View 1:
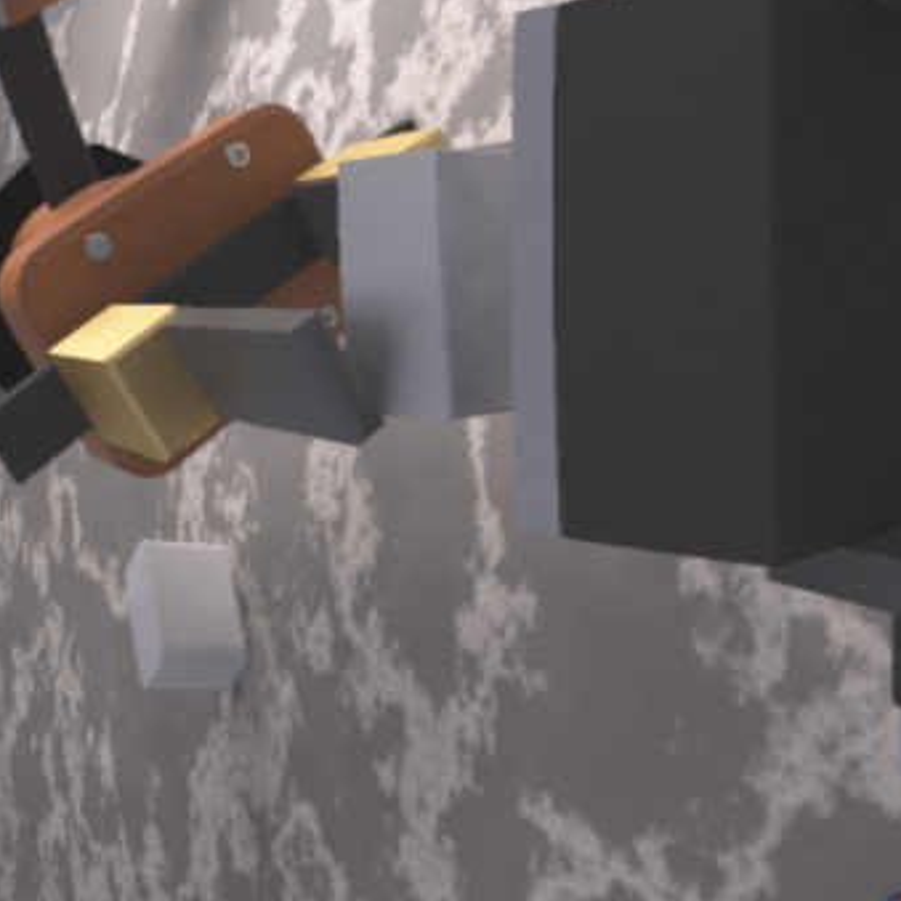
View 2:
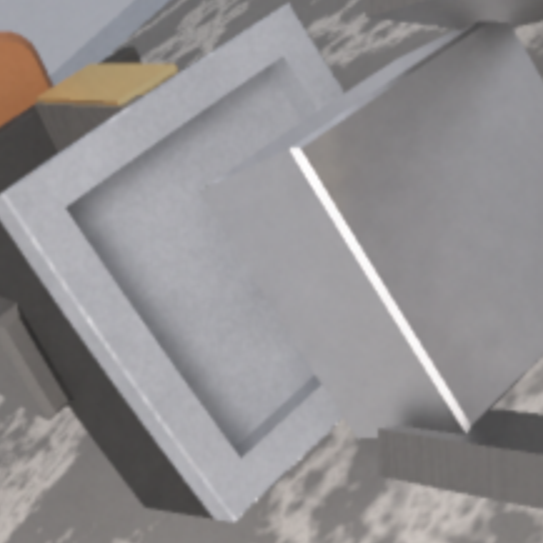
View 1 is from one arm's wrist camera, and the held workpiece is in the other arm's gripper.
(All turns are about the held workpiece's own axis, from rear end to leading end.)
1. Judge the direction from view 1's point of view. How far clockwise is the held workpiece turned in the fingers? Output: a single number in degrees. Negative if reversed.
+30
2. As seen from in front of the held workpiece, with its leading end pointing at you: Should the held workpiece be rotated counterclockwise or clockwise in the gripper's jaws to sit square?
Counterclockwise
